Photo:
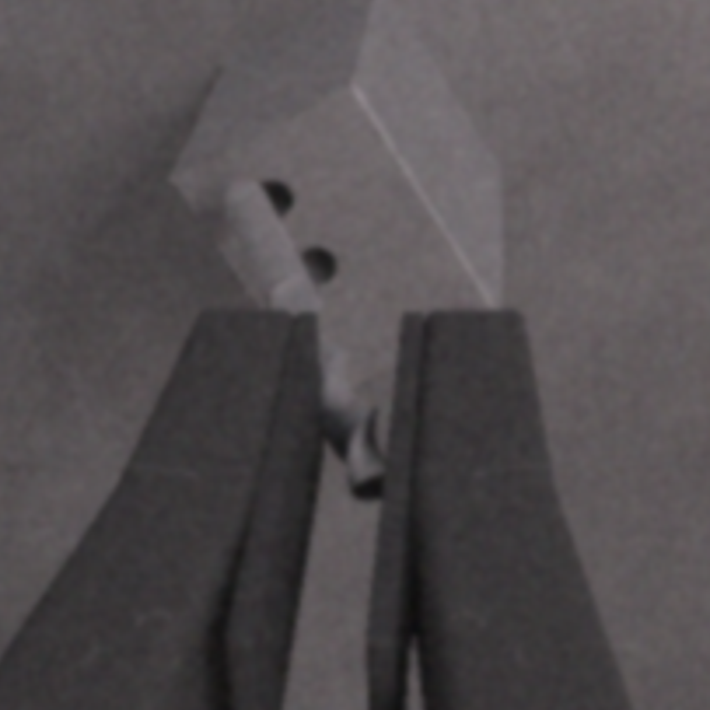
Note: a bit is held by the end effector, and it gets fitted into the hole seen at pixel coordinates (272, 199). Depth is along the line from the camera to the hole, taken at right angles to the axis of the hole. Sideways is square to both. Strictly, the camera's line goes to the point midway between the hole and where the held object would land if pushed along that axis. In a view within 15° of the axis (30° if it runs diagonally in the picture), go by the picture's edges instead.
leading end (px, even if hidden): (244, 199)
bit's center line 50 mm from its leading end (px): (326, 371)
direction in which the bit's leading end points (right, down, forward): [-0.29, -0.16, 0.94]
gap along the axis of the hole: 7.5 mm
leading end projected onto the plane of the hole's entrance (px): (253, 173)
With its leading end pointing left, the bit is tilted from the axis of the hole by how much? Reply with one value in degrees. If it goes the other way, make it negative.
13.9
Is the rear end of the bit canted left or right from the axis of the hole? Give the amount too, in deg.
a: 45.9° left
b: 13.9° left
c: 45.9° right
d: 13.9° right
d
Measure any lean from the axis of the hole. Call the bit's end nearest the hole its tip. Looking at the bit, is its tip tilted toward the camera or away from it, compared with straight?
away
